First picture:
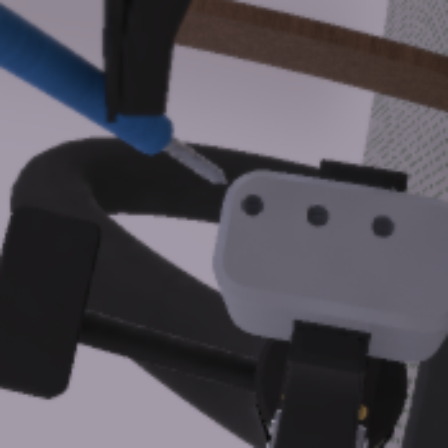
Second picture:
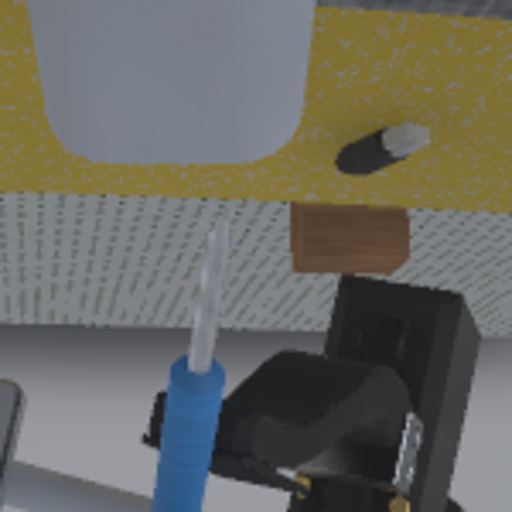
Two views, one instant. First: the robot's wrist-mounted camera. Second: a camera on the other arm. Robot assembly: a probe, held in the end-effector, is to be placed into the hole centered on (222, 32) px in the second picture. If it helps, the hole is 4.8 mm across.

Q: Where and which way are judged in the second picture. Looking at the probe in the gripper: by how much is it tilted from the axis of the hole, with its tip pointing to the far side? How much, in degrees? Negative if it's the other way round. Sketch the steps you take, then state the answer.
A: Tip at [224, 208]
50 mm back along its center line: [184, 456]
If it were straight, that would be at [218, 369]
The difference has a component of 94.5 px to the near side
At about 6.04 px/mm, that's 94.5 / 6.04 = 15.6 mm
Its tail end leans asin(15.6 / 50) = 18° that way, so its tip points to the far side
Answer: 18

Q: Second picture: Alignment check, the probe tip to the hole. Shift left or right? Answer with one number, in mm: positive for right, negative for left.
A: -0.9

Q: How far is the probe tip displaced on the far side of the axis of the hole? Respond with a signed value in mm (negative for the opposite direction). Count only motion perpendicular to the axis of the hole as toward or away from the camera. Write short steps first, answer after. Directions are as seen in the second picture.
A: The second picture: tip at [224, 208], hole at [222, 32]
The first picture: tip at [226, 182], hole at [318, 215]
Let g be the gap along the axis, d the offset away from the second picture's camera, and s the offset to the right in the second picture
s ≈ 0.9 mm
In the second picture it looks 21.5 mm out along the axis: 0.62 g - 0.78 d = 21.5
In the first picture it looks -18.8 mm across the axis (right is positive): 0.99 d + 0.13 s = -18.8
Solving: g = 10.6 mm, d = -19.1 mm
Answer: -19.1

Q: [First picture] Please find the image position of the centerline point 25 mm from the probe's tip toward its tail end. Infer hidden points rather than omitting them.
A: [169, 144]

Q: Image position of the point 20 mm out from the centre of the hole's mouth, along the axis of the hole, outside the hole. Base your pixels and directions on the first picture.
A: [317, 181]

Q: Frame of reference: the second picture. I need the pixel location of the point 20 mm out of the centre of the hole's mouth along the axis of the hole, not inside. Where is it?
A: [219, 122]

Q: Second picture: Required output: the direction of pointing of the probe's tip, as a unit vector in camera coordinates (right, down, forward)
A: [0.10, -0.65, -0.75]

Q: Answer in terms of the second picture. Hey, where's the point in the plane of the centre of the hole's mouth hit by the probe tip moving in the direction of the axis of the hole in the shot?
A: [226, 161]

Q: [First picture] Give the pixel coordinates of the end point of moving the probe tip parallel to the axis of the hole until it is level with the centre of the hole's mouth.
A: [230, 200]
